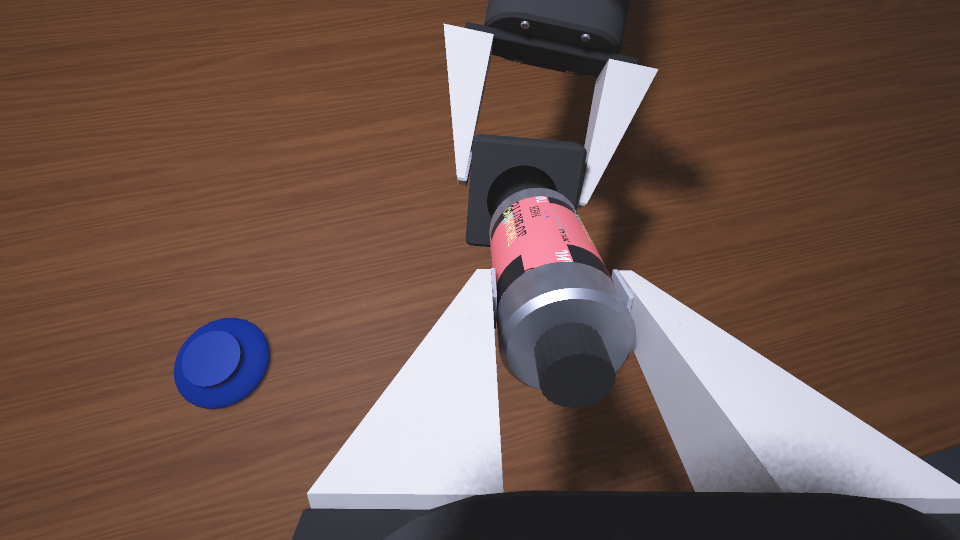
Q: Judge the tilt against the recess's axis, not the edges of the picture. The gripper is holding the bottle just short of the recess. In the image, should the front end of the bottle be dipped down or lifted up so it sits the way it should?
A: down
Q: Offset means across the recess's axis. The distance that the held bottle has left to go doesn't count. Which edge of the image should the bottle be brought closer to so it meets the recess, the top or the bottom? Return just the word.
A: bottom
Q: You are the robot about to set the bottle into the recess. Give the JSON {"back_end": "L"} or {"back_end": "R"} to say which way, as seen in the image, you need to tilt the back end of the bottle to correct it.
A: {"back_end": "L"}
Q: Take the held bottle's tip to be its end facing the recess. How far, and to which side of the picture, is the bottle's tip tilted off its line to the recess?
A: 2° to the left
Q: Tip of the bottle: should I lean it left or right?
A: Right.
